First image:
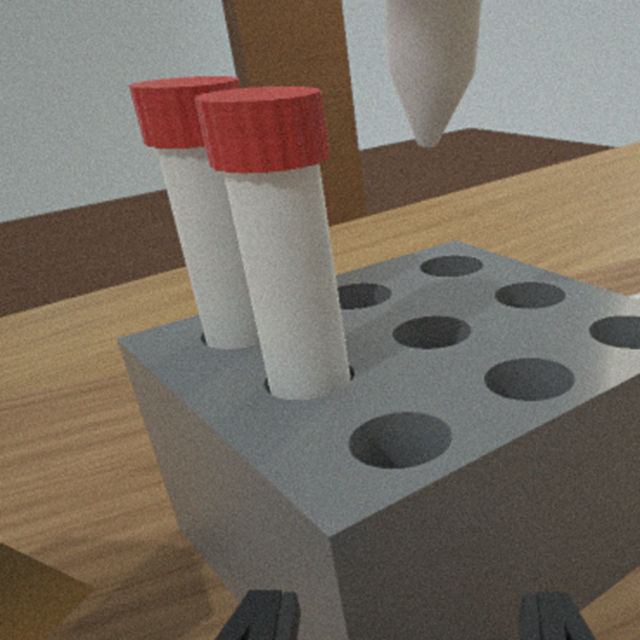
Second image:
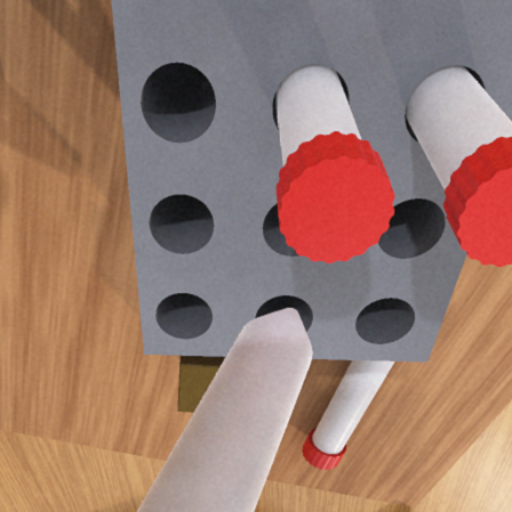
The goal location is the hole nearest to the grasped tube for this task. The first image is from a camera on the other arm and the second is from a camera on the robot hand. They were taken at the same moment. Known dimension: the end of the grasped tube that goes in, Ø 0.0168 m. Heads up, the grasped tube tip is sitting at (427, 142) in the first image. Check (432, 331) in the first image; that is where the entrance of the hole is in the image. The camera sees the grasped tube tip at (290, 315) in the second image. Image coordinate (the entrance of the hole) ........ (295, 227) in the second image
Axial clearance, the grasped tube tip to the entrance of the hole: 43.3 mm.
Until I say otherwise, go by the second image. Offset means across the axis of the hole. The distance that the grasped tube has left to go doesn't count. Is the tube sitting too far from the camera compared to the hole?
No
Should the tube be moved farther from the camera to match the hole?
Yes
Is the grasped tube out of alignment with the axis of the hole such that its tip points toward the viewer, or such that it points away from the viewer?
away
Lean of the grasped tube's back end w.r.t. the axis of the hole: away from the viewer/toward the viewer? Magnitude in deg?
9.1° toward
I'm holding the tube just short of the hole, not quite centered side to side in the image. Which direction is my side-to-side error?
Leftward.
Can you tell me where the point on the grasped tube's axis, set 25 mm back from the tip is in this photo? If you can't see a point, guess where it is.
(262, 375)
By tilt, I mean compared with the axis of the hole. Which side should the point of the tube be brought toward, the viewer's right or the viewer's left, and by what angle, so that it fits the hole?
The viewer's left, 16.0°
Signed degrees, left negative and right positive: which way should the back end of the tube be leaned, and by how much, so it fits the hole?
+16.0°
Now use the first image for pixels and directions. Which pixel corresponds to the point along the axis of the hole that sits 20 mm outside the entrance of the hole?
(426, 249)
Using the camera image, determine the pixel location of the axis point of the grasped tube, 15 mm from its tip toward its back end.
(430, 65)
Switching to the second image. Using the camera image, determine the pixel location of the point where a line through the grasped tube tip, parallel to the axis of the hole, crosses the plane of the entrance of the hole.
(281, 224)
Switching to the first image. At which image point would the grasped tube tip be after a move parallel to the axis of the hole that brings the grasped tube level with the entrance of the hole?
(440, 337)
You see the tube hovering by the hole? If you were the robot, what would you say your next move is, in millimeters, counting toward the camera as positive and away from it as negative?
-3.8 mm
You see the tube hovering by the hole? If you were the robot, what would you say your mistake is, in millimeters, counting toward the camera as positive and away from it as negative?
+3.8 mm
